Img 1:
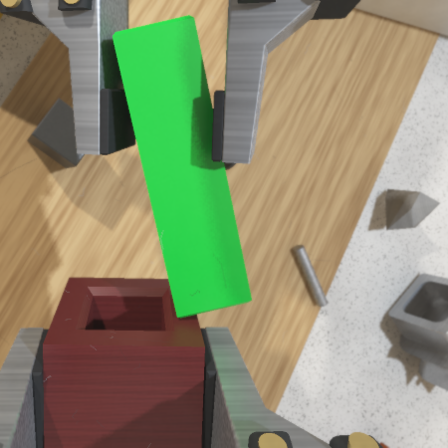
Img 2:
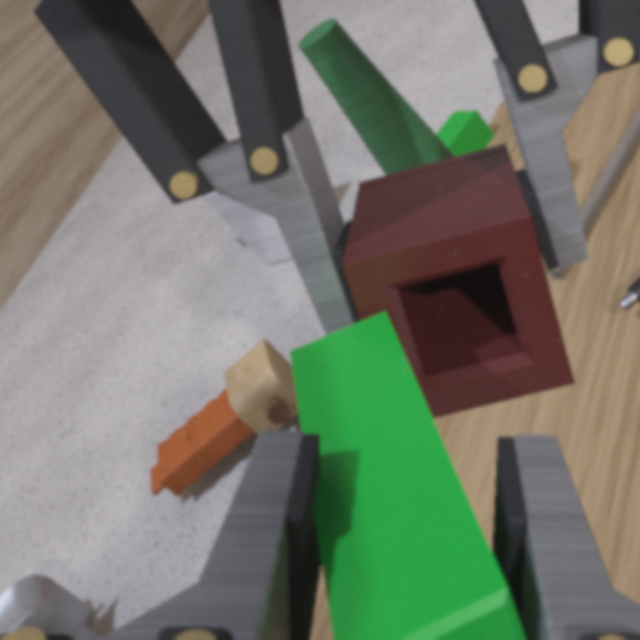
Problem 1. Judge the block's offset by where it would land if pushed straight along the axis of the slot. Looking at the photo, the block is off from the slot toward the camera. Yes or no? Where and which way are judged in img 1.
No

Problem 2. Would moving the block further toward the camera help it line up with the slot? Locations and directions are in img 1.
Yes

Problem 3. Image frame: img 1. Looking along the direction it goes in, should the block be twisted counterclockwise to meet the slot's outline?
No.

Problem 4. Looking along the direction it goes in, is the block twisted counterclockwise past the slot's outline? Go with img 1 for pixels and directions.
Yes.

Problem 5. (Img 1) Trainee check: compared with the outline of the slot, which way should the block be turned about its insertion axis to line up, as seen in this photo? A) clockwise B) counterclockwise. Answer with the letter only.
A

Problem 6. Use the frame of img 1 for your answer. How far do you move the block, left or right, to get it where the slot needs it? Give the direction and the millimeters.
20.1 mm left

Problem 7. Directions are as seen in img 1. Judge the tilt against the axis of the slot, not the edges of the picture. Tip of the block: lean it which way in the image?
Left

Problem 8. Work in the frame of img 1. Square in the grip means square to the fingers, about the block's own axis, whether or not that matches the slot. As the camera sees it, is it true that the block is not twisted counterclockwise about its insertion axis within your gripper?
No

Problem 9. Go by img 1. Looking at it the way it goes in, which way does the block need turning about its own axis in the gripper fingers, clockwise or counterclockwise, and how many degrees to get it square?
19° clockwise

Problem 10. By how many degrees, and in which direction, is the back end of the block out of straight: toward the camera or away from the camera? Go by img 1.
2°, toward the camera
